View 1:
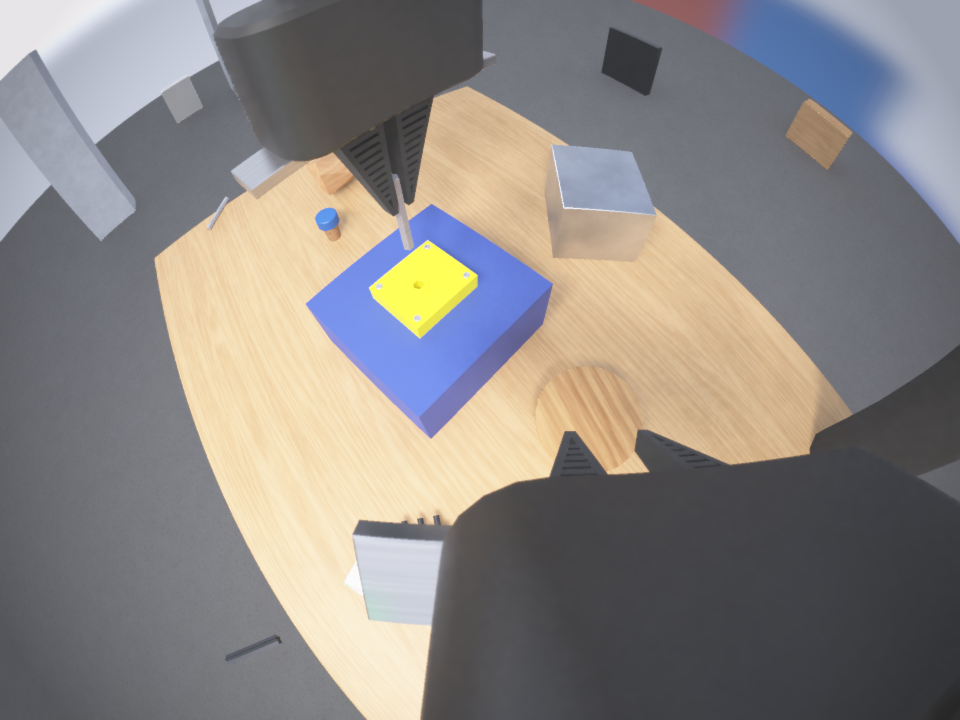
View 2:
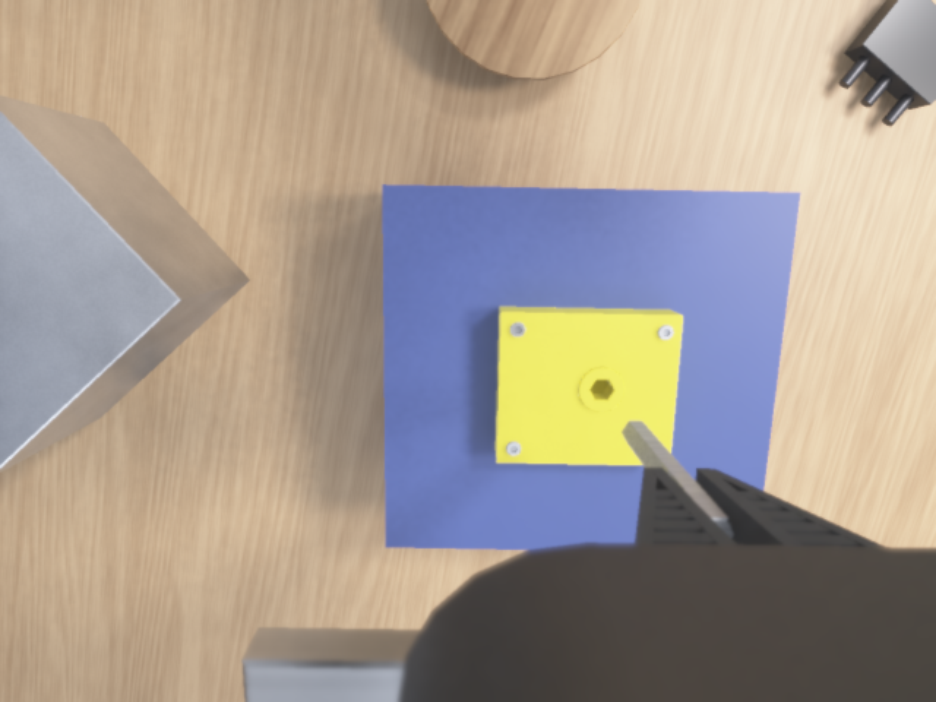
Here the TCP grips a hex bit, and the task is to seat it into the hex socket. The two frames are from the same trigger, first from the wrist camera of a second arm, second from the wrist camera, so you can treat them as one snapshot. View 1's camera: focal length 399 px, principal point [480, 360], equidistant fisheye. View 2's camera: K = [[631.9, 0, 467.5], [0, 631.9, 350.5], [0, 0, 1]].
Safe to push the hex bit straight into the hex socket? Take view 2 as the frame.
Yes. It's lined up and straight, so guide it straight in.
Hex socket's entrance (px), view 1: [418, 284]
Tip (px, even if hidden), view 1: [408, 246]
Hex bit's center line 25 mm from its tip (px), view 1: [402, 218]
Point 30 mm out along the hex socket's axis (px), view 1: [411, 257]
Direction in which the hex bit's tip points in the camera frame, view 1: [0.02, 0.41, 0.91]
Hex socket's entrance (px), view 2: [602, 390]
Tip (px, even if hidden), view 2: [634, 431]
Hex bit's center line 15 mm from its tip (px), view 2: [650, 451]
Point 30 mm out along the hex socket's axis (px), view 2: [623, 418]
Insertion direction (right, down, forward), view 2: [0.00, -0.21, 0.98]
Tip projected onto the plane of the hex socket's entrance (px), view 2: [602, 390]
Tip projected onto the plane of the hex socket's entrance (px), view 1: [418, 284]
